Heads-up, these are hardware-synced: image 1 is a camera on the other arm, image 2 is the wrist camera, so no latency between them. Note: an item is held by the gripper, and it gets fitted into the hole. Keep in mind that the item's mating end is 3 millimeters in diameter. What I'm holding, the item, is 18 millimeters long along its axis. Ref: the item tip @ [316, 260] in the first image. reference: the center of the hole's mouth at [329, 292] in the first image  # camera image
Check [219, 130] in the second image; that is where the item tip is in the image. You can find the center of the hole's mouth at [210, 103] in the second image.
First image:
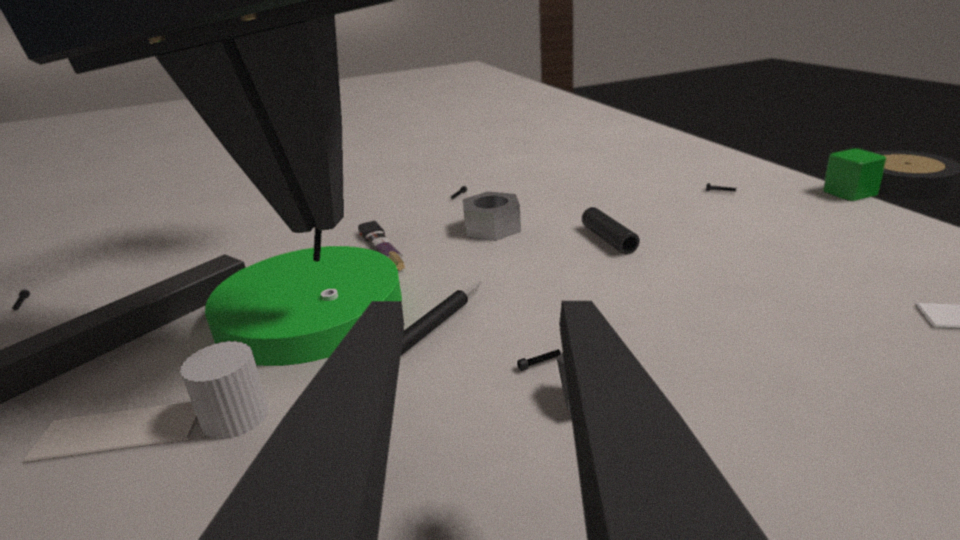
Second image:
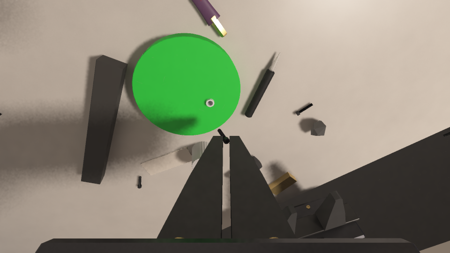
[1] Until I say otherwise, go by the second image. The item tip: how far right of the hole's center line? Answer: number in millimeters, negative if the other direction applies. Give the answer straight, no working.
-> 4
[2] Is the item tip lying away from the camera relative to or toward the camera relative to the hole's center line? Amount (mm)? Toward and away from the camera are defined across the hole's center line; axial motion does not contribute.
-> 13 mm away
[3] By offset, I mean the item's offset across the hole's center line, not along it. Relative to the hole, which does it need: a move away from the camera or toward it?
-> toward
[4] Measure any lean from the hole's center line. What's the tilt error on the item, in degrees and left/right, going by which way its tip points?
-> 13° left
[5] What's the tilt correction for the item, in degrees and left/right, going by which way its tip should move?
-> 13° right
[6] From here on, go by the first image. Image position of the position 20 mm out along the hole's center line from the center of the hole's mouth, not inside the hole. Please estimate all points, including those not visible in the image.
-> [320, 252]
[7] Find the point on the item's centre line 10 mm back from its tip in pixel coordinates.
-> [317, 237]
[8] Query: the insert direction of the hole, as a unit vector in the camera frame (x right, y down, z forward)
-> [0.08, 0.88, 0.46]
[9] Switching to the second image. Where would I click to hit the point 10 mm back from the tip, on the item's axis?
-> [223, 136]
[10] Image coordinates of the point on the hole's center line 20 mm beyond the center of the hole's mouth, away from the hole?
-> [211, 115]
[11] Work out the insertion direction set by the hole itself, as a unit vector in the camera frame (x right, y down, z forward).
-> [-0.13, -0.57, 0.81]
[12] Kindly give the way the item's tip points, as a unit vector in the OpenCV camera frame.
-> [-0.34, -0.45, 0.82]
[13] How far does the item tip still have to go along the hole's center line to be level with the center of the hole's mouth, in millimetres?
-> 23 mm
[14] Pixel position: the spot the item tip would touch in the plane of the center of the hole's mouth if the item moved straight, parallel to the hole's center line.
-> [216, 115]
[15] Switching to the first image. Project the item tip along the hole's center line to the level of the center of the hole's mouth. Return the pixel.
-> [327, 307]
